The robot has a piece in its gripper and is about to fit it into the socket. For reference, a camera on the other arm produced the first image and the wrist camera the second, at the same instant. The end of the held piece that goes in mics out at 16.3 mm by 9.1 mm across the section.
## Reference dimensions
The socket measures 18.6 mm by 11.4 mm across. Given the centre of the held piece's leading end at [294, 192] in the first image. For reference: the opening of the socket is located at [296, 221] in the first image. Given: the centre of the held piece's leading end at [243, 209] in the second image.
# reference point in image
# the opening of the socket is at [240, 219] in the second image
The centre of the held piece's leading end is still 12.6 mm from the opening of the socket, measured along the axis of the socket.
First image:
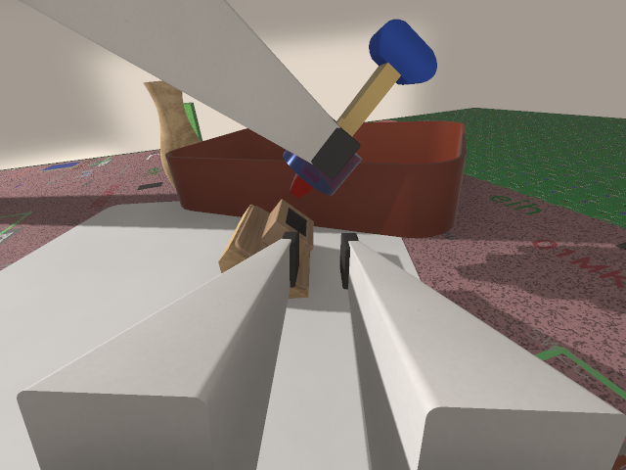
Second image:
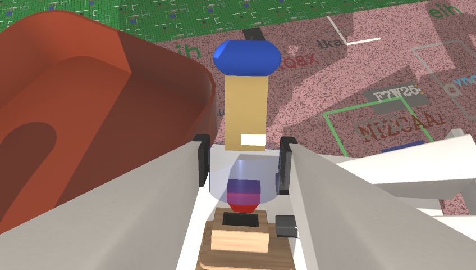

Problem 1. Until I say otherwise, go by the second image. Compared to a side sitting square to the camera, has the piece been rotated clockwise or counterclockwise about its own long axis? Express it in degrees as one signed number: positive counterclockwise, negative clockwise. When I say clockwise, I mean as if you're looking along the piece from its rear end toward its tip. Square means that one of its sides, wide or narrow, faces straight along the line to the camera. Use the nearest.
0
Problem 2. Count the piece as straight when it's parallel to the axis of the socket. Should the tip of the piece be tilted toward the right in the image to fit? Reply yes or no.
no
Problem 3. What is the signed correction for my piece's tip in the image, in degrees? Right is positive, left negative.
-2°
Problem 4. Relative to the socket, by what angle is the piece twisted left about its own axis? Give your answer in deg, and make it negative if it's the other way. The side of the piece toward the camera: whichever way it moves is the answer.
1
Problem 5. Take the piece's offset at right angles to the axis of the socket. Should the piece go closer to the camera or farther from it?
Farther
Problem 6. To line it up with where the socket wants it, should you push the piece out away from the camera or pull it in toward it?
Push out
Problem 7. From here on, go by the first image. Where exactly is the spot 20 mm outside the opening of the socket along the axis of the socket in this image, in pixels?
[320, 193]
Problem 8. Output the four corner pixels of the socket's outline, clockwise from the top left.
[289, 208], [305, 220], [304, 235], [286, 223]
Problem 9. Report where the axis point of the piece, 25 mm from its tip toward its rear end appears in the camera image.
[325, 151]
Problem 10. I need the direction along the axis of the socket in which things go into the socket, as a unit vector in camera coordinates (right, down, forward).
[-0.62, 0.69, 0.37]
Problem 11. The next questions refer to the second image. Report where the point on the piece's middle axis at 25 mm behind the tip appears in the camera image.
[244, 164]
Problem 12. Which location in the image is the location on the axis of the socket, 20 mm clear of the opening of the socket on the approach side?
[242, 187]
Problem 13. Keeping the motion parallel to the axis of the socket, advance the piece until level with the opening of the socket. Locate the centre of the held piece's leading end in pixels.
[241, 230]
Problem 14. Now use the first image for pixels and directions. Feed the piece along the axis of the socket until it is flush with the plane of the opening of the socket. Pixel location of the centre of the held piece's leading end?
[280, 210]
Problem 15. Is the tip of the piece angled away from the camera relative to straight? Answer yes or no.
no
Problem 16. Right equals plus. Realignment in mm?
10.4 mm
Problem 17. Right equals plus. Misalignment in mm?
-10.4 mm
